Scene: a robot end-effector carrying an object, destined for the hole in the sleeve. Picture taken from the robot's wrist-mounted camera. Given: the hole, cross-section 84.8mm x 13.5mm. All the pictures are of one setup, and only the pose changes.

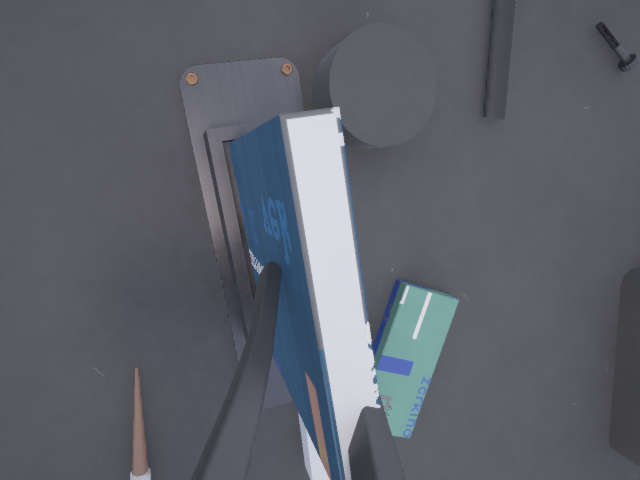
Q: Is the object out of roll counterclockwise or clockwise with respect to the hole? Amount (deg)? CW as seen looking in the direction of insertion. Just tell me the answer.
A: 0.0 deg
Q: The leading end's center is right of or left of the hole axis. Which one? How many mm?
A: Right, 0.8 mm
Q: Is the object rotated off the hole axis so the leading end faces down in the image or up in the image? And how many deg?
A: Down, 0.3 deg
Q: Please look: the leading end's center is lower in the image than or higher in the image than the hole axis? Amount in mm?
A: Higher, 0.1 mm
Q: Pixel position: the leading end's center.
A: (262, 247)

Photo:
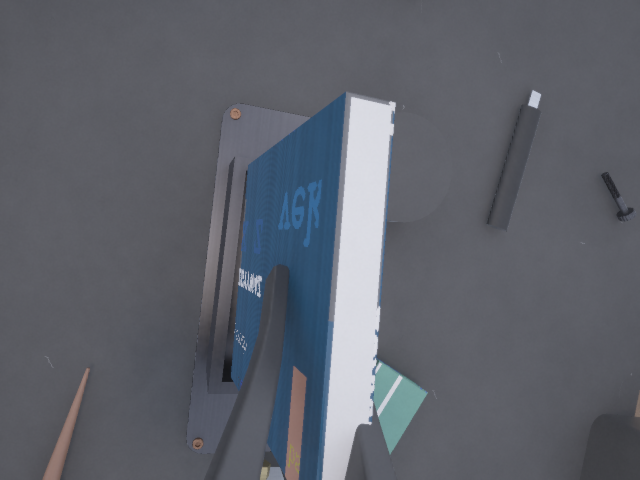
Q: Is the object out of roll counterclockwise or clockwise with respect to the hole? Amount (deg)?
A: Counterclockwise, 1.4 deg
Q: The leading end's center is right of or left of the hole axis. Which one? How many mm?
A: Right, 0.5 mm
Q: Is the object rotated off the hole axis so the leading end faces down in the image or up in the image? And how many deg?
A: Down, 2.8 deg
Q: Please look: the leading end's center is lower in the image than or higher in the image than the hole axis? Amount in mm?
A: Higher, 3.4 mm
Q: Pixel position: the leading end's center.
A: (253, 270)

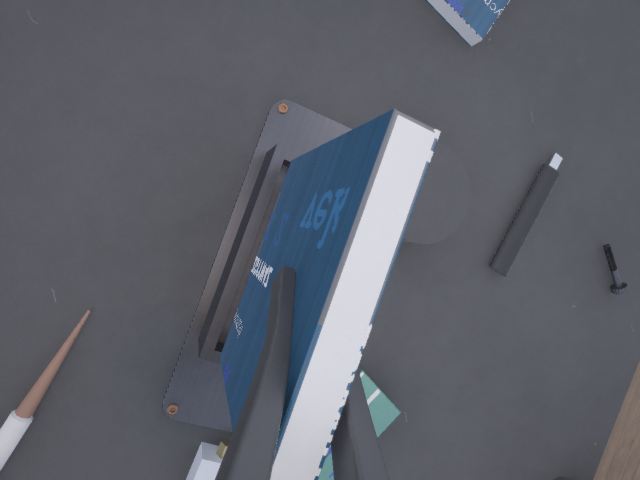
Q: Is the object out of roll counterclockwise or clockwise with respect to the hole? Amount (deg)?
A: 0.0 deg
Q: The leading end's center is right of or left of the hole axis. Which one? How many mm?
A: 0.0 mm
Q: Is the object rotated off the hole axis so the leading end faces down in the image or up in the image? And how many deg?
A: 0.0 deg
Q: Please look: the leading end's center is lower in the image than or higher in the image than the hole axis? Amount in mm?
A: 0.0 mm
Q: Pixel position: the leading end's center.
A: (268, 262)

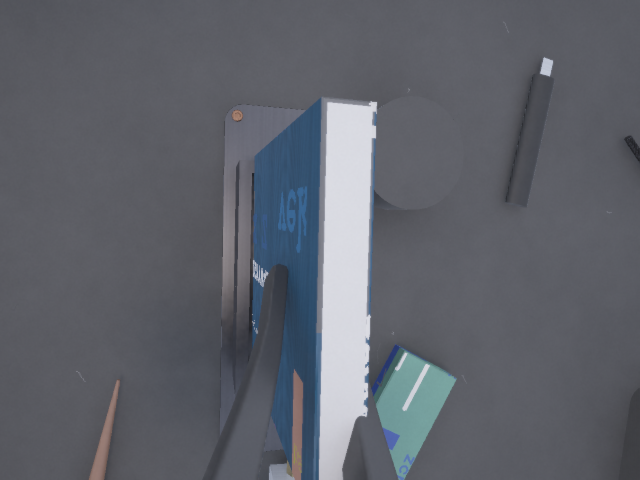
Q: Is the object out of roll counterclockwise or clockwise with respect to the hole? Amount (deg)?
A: Counterclockwise, 0.5 deg
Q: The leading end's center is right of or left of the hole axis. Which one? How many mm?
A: 0.0 mm
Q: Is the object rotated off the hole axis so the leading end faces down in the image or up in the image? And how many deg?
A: Up, 0.2 deg
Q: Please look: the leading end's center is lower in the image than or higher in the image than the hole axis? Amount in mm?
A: Higher, 7.7 mm
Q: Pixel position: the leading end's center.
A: (266, 261)

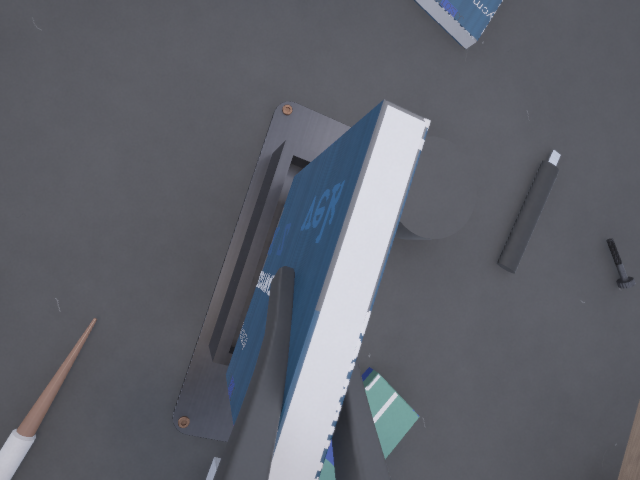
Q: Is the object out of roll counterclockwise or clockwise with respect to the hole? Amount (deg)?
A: Clockwise, 1.1 deg
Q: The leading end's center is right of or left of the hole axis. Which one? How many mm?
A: Left, 2.5 mm
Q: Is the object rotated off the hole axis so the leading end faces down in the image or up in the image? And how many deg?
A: Down, 1.0 deg
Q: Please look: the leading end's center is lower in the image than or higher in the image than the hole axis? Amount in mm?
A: Lower, 8.0 mm
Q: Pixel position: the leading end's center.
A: (273, 277)
